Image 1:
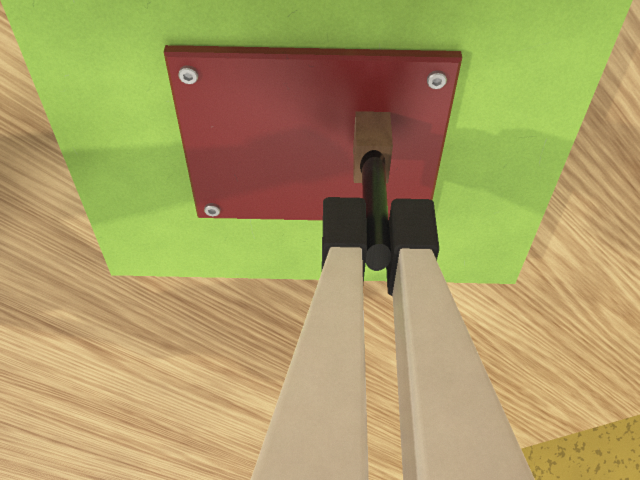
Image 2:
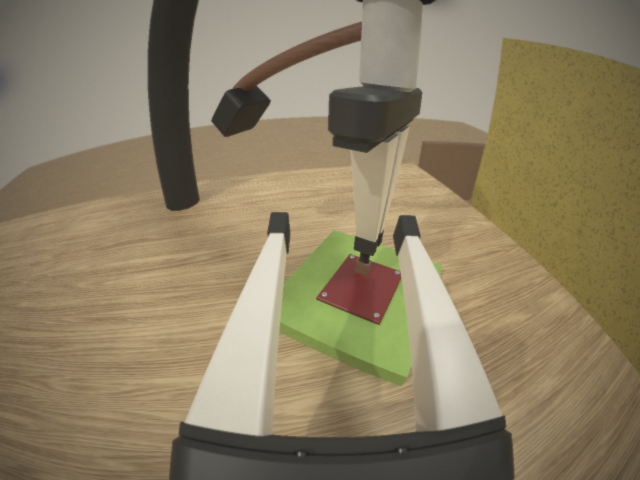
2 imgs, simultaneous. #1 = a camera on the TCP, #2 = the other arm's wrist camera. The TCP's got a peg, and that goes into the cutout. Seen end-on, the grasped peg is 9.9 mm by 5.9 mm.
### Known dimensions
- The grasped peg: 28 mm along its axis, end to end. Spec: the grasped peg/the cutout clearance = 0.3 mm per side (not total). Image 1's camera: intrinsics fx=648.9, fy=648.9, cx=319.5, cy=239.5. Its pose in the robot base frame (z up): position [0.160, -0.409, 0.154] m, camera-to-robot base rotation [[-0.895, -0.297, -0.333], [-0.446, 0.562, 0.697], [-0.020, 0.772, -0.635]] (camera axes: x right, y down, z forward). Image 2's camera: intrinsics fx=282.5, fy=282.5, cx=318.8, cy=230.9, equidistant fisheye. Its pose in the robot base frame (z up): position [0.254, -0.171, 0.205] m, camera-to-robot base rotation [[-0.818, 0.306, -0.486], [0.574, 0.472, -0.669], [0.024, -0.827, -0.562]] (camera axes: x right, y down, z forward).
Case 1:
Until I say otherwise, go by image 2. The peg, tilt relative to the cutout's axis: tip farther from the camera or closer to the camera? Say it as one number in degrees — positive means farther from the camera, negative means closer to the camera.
0
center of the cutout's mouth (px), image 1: (372,165)
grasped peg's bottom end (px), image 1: (373,171)
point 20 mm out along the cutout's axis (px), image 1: (375,224)
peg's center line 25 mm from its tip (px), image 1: (377,248)
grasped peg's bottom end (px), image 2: (364,259)
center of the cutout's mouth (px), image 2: (363,261)
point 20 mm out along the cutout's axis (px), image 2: (366,244)
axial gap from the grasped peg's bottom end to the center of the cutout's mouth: 2.2 mm
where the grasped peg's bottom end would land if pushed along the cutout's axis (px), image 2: (364,261)
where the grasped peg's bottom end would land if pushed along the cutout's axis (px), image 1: (373,165)
